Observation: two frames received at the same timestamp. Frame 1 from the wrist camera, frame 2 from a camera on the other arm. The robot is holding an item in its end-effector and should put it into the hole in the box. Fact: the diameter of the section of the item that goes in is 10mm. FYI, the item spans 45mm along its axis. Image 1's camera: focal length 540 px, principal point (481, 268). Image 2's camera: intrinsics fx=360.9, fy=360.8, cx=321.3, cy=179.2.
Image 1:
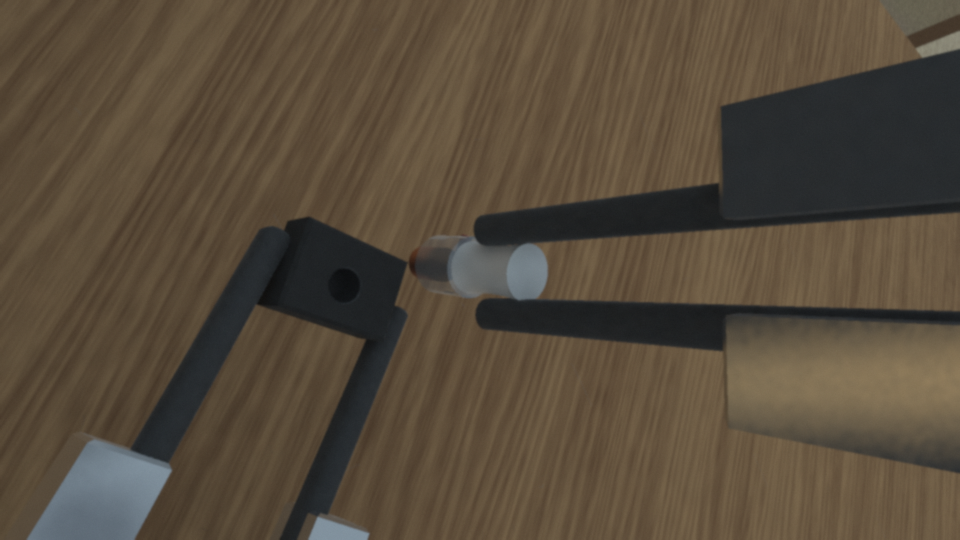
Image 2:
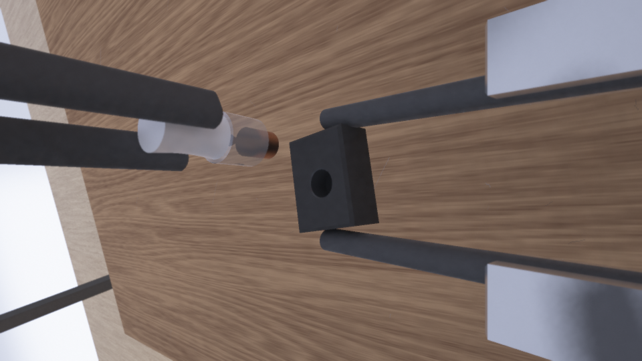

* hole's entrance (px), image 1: (345, 285)
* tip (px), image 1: (421, 262)
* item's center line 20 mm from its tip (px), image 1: (463, 266)
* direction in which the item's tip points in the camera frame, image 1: [-0.66, -0.06, 0.75]
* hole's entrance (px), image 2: (320, 183)
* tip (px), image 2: (269, 145)
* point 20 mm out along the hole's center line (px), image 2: (278, 182)
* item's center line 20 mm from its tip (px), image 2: (225, 138)
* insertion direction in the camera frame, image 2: [0.66, 0.02, 0.75]
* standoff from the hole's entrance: 10 mm
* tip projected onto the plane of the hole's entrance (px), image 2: (290, 148)
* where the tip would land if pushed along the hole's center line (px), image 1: (402, 263)
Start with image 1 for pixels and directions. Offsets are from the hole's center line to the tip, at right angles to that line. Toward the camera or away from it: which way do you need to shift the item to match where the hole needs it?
Toward
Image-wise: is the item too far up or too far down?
Too far up
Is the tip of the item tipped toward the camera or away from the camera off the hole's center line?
away
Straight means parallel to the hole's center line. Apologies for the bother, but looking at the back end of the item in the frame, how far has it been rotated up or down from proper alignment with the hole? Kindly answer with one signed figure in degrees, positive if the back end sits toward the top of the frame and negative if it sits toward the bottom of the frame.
-5°
